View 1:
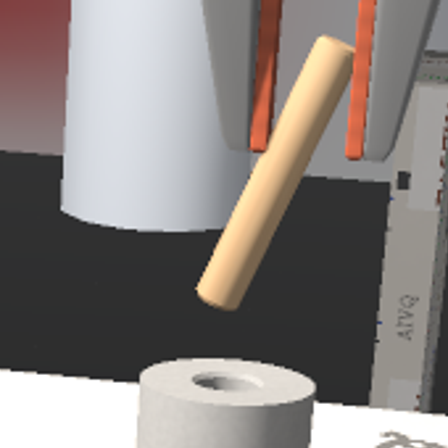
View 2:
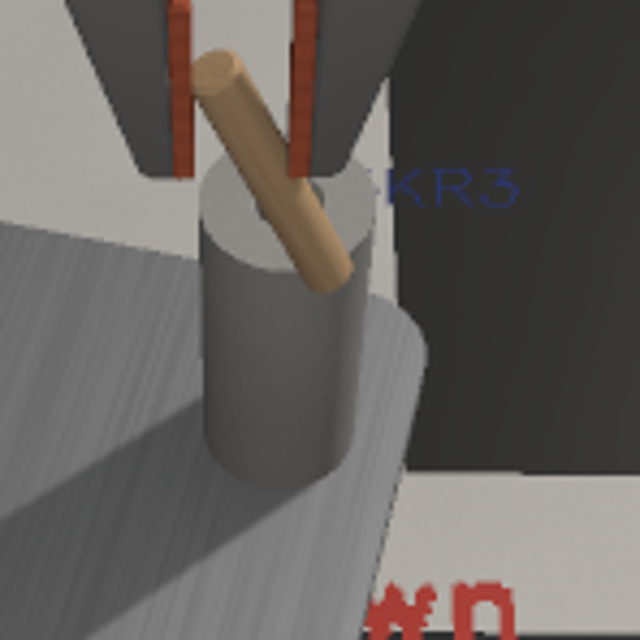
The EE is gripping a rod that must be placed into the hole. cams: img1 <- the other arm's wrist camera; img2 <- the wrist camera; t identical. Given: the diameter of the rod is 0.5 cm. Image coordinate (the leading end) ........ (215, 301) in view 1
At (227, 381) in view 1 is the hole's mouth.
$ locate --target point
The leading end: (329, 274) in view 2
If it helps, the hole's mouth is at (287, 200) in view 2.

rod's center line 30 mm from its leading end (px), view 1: (337, 51)
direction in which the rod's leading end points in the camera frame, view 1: [-0.39, 0.83, 0.40]
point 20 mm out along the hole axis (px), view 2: (292, 62)
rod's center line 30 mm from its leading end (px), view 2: (215, 74)
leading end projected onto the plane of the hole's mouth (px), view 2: (327, 306)
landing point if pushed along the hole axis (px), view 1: (211, 347)

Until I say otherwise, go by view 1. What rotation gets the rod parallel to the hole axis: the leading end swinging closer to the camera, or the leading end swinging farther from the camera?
closer

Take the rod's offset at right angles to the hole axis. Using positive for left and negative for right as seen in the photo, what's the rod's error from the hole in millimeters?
+1.9 mm

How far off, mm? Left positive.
1.9 mm

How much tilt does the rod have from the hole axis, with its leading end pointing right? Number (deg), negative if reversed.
-21

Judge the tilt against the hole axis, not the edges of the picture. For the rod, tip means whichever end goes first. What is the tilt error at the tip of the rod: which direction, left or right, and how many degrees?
Left, 21°

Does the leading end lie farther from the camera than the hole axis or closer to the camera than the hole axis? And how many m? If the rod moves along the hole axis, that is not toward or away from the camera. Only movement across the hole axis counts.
farther, 0.0140 m

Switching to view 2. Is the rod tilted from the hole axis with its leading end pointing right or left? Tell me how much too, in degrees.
right, 21°

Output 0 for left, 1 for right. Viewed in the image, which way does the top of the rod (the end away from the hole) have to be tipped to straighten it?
1

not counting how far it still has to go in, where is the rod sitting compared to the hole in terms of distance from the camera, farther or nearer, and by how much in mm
nearer, 13.4 mm

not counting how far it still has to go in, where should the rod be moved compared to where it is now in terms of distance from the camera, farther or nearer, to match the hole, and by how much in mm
farther, 13.4 mm
